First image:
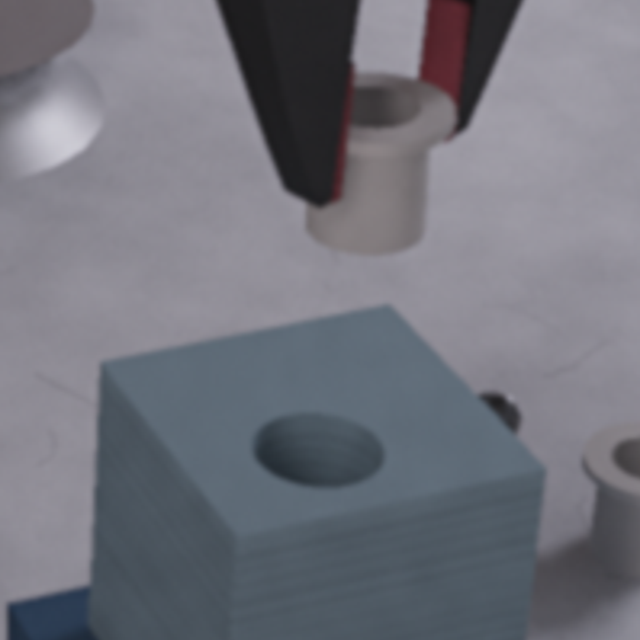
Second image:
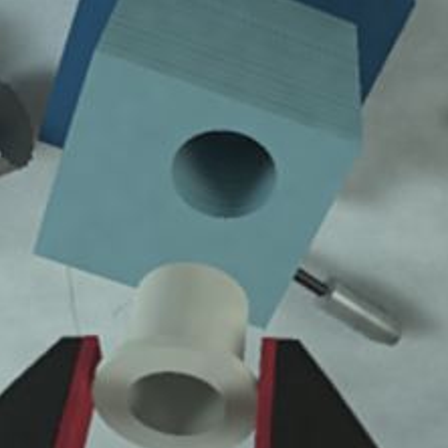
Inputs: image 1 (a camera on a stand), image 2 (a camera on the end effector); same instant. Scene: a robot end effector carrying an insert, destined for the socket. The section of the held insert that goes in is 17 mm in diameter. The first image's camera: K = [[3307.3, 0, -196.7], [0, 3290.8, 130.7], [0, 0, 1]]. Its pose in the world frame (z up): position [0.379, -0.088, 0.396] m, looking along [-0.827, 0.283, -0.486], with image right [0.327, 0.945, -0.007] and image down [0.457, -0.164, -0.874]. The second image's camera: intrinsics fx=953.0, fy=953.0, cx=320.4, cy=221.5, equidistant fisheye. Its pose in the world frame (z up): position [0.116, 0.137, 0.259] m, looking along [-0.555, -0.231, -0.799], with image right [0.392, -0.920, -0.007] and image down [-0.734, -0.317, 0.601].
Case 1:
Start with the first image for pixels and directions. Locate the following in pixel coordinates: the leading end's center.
(365, 226)

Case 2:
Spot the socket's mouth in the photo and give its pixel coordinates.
(318, 449)

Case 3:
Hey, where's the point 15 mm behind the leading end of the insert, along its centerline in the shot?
(370, 133)

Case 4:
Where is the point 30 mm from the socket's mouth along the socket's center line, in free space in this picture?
(332, 278)

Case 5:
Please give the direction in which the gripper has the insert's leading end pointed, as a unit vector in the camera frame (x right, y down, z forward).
[0.03, 0.89, 0.45]

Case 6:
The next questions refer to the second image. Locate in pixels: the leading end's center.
(191, 305)

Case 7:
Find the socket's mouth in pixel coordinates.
(223, 175)

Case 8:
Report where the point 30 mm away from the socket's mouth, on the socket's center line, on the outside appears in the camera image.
(207, 282)

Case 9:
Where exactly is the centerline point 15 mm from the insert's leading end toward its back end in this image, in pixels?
(179, 381)

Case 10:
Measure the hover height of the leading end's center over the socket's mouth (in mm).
40.2 mm

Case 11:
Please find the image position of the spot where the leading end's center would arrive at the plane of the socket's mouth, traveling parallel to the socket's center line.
(217, 156)

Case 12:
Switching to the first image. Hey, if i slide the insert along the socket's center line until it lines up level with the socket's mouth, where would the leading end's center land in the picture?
(344, 459)

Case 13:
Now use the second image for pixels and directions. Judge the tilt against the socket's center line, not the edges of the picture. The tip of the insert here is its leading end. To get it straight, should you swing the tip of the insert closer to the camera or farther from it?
farther

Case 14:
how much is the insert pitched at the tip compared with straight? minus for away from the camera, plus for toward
+2.4°

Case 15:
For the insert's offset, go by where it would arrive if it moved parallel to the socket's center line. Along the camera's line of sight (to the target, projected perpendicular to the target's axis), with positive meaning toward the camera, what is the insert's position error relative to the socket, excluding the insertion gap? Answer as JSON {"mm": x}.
{"mm": 4.0}

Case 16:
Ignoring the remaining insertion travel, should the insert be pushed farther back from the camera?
Yes.

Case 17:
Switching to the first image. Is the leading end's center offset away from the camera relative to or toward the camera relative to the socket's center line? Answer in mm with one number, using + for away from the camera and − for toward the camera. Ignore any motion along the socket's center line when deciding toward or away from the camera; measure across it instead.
-1.8

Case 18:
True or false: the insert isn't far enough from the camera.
True
